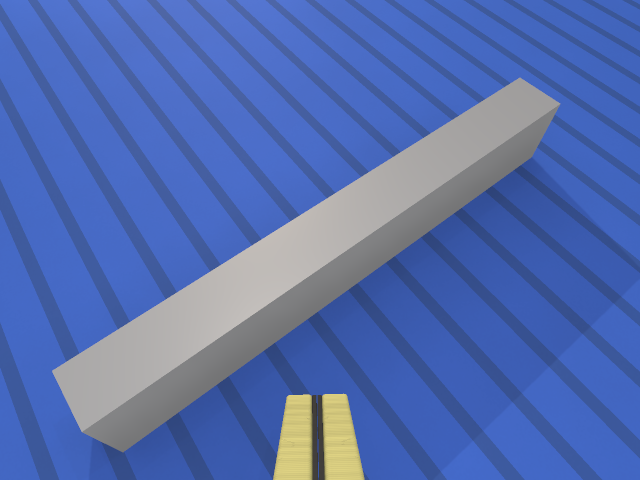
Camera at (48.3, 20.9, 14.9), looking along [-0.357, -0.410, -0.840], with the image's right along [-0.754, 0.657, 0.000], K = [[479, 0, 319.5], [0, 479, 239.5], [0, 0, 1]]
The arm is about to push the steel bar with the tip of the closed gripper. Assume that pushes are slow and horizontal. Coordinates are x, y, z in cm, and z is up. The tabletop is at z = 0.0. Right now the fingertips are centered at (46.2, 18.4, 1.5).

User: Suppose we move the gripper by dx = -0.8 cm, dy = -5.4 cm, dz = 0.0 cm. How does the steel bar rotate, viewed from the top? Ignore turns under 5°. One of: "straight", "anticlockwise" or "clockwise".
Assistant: clockwise

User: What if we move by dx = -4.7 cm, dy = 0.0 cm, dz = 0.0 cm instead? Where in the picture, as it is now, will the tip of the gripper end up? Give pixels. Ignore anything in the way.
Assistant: (433, 303)

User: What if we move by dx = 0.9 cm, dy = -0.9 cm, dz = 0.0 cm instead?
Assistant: (270, 403)
